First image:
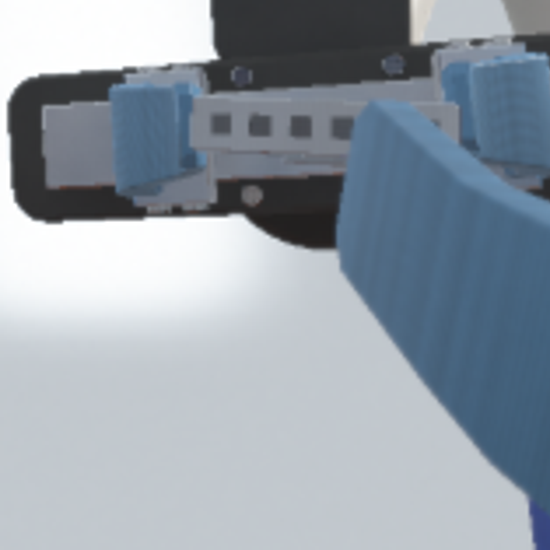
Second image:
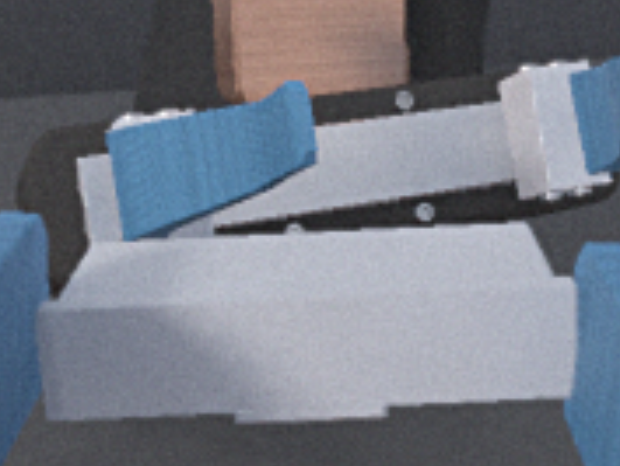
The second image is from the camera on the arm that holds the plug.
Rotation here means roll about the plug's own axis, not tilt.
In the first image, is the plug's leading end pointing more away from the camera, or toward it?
Toward

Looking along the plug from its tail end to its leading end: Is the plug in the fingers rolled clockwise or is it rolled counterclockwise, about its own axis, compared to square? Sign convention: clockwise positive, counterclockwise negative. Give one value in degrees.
-6
